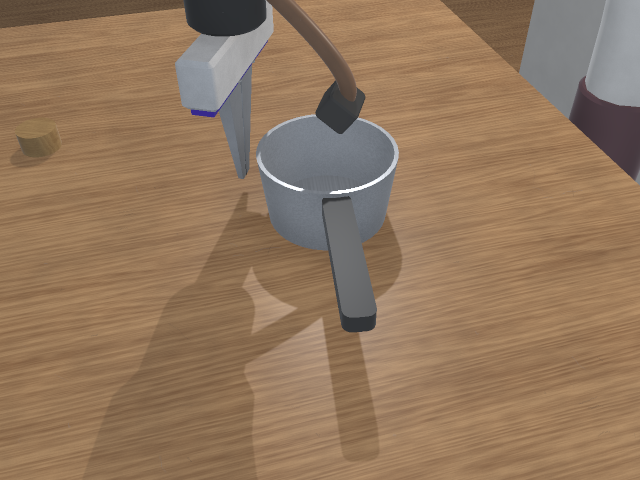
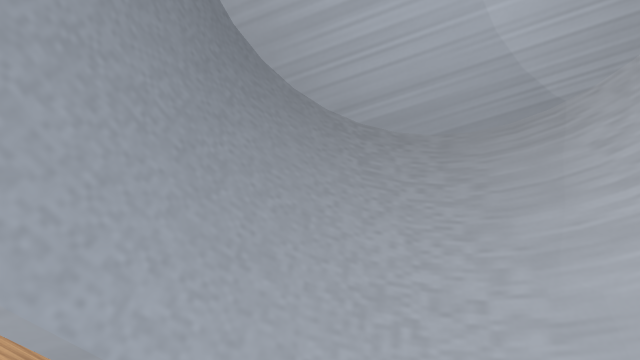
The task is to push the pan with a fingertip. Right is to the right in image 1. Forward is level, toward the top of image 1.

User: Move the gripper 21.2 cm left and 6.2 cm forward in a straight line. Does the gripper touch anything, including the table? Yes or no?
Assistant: Yes
